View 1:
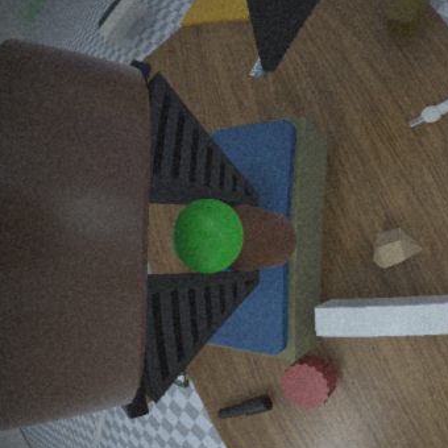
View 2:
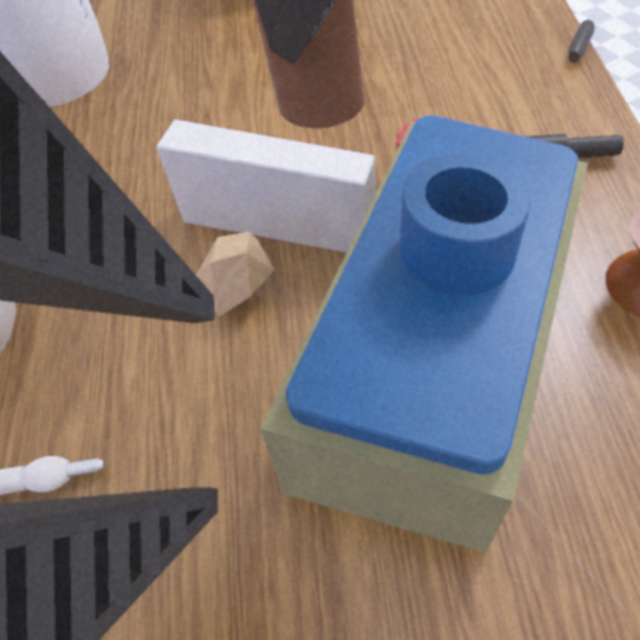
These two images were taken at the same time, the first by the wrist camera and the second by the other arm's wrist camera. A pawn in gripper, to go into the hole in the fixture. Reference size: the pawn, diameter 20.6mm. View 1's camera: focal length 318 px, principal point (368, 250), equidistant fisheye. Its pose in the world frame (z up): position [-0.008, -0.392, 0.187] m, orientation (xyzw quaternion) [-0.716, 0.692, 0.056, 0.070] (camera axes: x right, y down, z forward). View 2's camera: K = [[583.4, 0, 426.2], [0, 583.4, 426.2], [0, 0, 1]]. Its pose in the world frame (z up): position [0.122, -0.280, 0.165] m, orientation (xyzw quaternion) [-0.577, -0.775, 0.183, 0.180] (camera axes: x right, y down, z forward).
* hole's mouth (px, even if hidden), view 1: (214, 235)
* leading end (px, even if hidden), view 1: (271, 239)
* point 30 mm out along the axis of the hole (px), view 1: (170, 231)
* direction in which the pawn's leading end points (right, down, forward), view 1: [0.07, -0.01, 1.00]
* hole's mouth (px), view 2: (466, 194)
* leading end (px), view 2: (322, 105)
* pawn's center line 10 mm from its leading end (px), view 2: (314, 60)
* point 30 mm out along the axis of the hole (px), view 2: (485, 74)
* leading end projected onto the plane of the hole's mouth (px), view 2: (326, 155)
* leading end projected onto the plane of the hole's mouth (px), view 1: (286, 241)

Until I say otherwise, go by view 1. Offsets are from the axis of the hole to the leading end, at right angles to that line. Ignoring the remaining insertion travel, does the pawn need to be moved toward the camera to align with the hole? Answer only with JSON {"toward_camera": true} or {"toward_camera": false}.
{"toward_camera": false}

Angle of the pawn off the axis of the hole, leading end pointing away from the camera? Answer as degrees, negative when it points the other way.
6.5

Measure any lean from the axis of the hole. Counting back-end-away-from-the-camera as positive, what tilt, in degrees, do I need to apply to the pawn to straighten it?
6.5 degrees

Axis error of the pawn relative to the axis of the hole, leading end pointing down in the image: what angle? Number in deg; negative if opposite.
-1.1

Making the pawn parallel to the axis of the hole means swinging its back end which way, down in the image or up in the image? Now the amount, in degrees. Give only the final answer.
up, 1.1°

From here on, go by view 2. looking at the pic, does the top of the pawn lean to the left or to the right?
left

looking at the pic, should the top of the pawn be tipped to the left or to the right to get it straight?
right

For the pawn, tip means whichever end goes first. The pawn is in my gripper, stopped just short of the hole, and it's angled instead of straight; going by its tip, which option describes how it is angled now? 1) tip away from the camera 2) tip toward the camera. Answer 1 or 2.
2

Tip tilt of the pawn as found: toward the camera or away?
As found, the tip is tilted 3.3° toward the camera.
